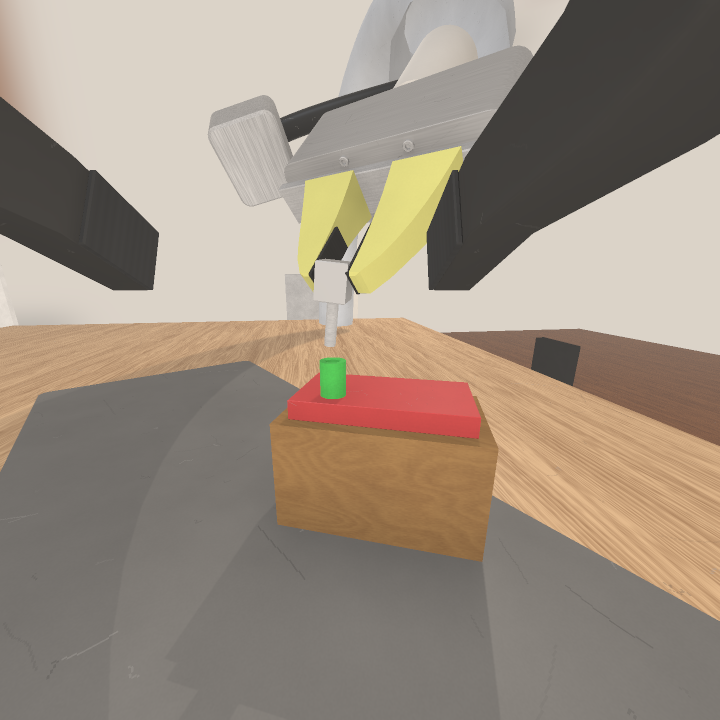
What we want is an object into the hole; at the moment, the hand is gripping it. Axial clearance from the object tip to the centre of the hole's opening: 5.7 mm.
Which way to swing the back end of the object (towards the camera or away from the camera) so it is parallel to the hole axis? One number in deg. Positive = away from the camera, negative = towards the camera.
7
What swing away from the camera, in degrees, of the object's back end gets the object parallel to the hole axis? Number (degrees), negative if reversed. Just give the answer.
7
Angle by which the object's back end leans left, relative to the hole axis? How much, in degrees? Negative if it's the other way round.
-5
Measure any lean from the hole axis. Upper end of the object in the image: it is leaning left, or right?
right
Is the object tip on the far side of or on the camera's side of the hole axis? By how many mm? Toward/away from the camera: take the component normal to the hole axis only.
6.1 mm to the far side
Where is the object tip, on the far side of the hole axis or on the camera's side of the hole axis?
Far side
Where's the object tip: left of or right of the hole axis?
Left
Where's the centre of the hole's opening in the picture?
[332, 360]
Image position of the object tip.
[329, 345]
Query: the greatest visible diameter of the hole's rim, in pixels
14
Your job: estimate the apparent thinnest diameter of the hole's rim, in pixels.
4
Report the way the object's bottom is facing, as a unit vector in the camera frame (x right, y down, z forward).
[-0.09, 0.92, 0.38]
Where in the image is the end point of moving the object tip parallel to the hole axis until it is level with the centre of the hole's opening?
[330, 357]
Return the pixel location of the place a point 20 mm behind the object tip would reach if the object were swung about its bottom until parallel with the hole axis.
[329, 301]
